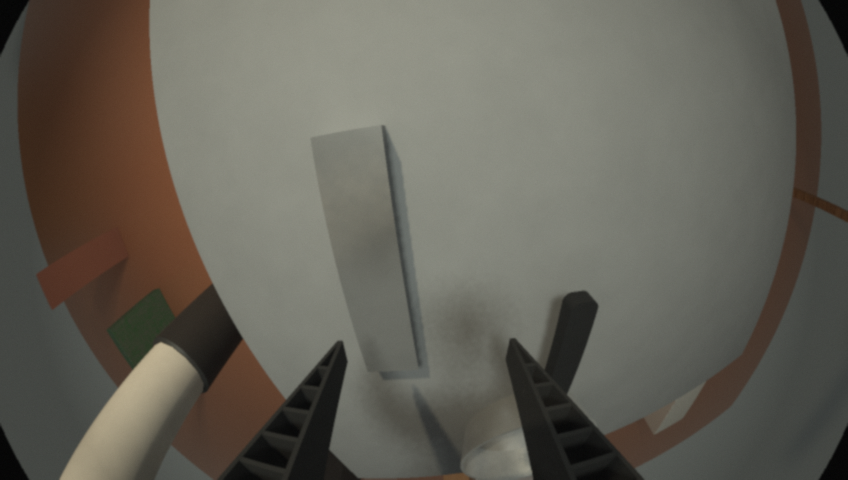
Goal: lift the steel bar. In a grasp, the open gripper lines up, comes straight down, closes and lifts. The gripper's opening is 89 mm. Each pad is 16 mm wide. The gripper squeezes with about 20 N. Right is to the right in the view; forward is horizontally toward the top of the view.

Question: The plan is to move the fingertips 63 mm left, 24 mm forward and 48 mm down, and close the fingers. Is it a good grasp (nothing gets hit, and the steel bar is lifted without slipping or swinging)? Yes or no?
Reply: No

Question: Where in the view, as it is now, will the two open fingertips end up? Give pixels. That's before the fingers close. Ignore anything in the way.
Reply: (272, 270) and (397, 271)

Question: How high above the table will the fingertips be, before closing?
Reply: 14 mm

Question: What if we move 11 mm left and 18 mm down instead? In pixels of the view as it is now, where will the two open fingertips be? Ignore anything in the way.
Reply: (334, 330) and (482, 329)

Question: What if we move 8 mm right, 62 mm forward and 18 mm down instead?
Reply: (352, 233) and (529, 231)

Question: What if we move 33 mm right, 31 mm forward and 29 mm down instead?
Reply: (406, 278) and (554, 274)

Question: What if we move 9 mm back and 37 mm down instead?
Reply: (359, 323) and (492, 321)

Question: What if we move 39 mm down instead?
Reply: (358, 311) and (493, 309)

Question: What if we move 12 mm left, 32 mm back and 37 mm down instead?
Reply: (347, 347) and (471, 347)
